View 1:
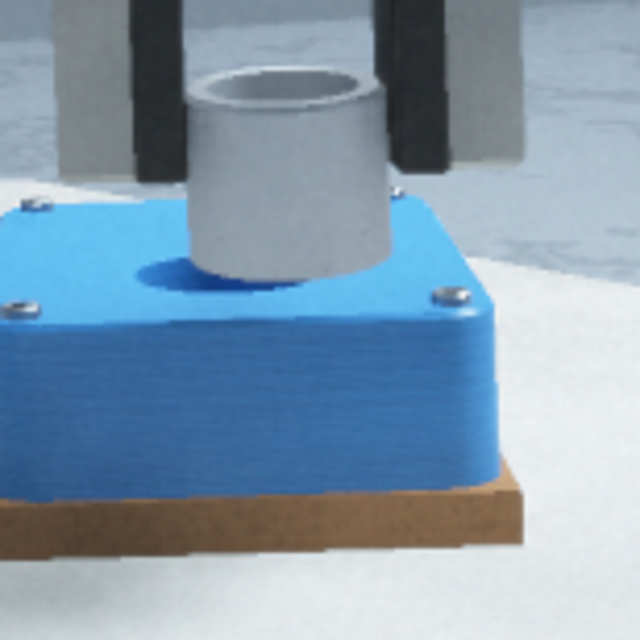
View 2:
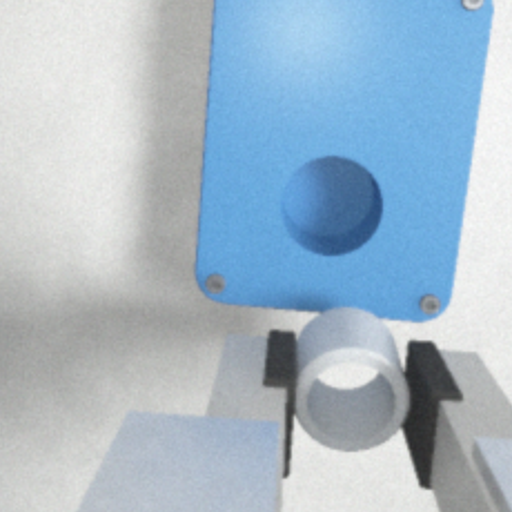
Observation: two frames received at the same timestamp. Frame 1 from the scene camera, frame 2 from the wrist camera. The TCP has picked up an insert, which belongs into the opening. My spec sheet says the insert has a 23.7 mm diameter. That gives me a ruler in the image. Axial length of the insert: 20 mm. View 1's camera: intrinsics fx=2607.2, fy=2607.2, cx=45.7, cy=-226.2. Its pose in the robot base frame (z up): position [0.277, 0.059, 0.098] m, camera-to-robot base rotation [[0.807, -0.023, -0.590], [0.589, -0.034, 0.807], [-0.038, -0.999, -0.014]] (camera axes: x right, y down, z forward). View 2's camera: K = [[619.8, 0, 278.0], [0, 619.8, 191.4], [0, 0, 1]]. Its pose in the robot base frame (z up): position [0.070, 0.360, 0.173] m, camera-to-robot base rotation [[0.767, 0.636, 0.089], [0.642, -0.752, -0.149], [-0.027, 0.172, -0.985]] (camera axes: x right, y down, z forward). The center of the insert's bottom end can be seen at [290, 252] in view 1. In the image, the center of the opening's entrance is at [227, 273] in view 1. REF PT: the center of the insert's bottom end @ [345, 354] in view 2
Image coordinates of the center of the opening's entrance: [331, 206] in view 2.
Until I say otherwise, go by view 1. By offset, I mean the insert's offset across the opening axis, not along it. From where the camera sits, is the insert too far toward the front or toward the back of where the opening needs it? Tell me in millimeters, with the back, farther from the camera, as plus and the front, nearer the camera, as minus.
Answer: -32.5 mm
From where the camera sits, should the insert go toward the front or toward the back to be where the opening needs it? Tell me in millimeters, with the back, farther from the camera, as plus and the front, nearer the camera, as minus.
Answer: +32.5 mm
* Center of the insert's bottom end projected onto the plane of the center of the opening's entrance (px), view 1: [293, 329]
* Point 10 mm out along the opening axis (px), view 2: [334, 215]
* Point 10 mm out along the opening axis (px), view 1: [225, 196]
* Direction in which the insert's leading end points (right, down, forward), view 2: [0.05, -0.24, 0.97]
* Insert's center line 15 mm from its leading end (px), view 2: [349, 389]
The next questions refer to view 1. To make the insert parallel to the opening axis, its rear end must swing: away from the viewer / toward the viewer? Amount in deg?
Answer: Away, 4.2 degrees
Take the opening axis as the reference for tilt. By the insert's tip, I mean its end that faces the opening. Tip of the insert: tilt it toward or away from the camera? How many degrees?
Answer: Toward, 4.2°
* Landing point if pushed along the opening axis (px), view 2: [342, 338]
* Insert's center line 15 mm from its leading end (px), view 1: [284, 126]
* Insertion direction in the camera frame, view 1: [0.04, 1.00, 0.01]
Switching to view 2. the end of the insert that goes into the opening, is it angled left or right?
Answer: right
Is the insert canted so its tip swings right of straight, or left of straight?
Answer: Right
